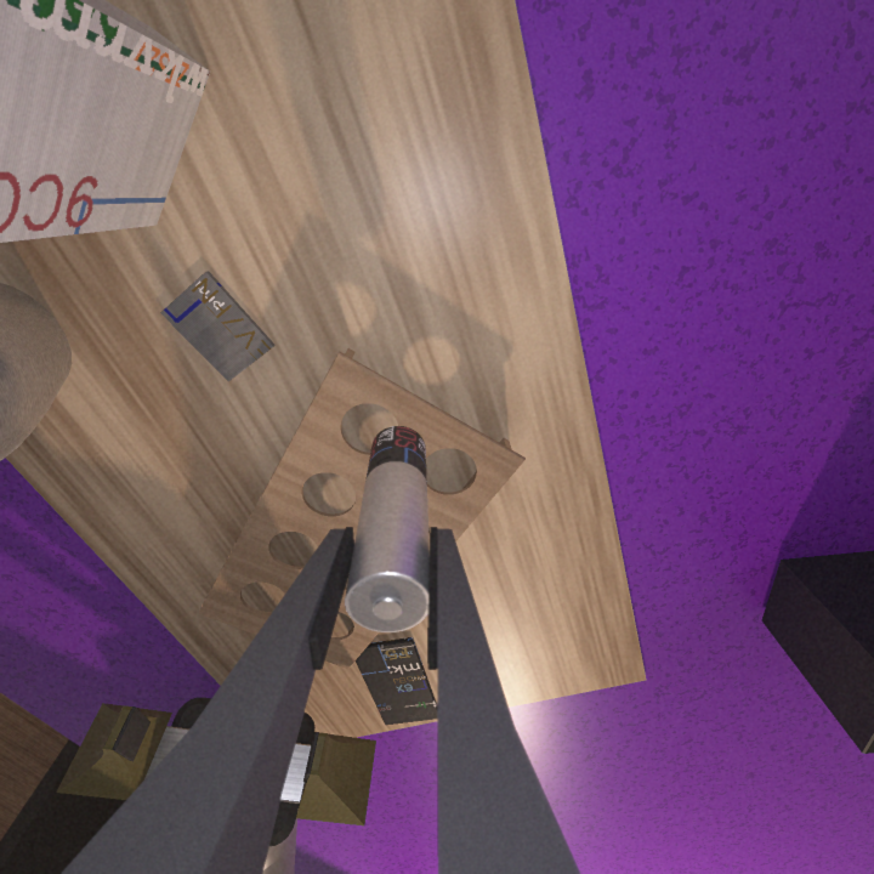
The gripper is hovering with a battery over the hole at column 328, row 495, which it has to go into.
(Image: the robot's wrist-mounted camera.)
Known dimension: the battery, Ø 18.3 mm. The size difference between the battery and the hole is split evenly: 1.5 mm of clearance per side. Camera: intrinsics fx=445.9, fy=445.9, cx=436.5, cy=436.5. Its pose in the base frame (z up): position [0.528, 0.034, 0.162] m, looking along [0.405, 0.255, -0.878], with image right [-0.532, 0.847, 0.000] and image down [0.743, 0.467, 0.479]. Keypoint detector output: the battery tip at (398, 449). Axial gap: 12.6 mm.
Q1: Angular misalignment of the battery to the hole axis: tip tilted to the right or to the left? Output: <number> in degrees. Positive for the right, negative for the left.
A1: -2.3

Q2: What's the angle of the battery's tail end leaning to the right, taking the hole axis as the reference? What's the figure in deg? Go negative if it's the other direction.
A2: +2.3

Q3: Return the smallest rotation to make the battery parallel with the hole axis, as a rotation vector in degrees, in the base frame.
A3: [2, 1, 0]

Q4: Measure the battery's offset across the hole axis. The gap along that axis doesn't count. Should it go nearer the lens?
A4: No

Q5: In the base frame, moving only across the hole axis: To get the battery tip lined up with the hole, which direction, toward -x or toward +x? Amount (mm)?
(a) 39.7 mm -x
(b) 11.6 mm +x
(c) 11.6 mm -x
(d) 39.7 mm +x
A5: d
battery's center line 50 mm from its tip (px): (391, 554)
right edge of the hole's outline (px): (355, 501)
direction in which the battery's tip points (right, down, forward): [-0.04, -0.48, 0.87]
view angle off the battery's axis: 30.6°
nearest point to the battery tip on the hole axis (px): (321, 515)
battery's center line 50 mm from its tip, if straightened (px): (383, 553)
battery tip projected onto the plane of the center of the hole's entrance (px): (401, 431)
